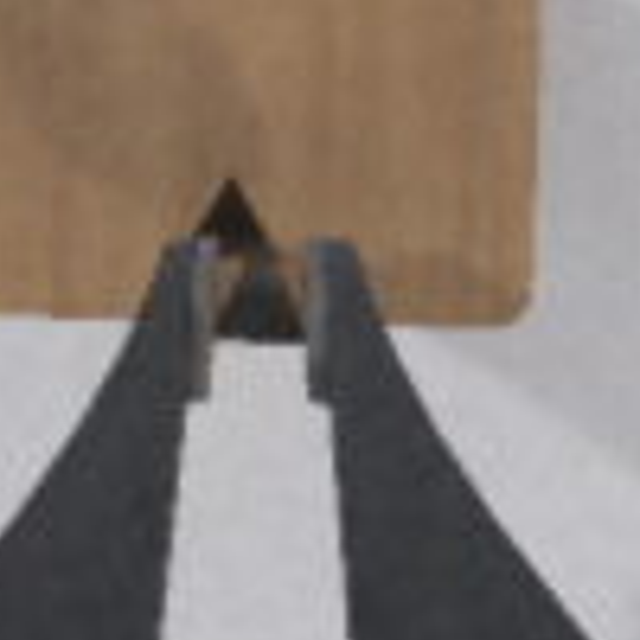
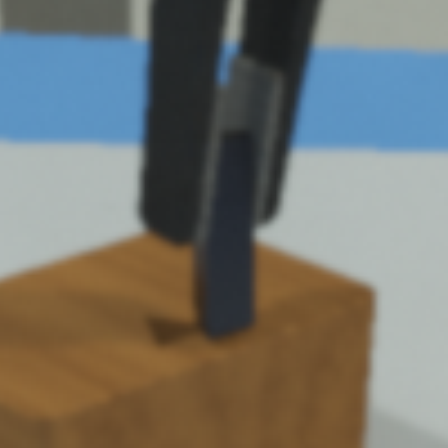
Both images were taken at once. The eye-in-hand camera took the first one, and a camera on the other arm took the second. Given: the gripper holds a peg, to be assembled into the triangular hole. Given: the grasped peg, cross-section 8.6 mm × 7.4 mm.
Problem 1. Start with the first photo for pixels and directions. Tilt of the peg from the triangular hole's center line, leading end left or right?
left
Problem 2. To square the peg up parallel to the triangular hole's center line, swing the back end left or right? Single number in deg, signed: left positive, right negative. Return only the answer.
3
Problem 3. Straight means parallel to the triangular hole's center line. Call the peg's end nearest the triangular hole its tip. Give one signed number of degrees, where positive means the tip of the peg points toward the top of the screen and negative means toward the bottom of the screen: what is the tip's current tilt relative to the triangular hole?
-7
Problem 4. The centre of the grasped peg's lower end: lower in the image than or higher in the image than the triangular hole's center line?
lower
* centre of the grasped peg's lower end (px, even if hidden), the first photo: (259, 286)
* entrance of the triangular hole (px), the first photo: (230, 230)
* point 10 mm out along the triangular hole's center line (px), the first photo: (222, 249)
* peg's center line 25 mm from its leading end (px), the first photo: (259, 315)
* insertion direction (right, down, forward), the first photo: [0.05, -0.09, 0.99]
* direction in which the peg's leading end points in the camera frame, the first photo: [-0.01, 0.03, 1.00]
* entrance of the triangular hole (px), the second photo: (173, 329)
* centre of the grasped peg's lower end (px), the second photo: (219, 332)
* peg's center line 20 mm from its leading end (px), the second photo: (216, 180)
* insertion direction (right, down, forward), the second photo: [0.03, 0.84, 0.55]
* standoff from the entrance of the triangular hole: 1 mm
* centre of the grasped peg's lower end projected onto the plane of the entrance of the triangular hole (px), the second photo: (218, 336)
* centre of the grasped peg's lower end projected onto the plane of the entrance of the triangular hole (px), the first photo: (260, 285)
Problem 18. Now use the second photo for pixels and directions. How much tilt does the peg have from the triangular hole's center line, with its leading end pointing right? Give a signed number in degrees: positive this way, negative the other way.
2
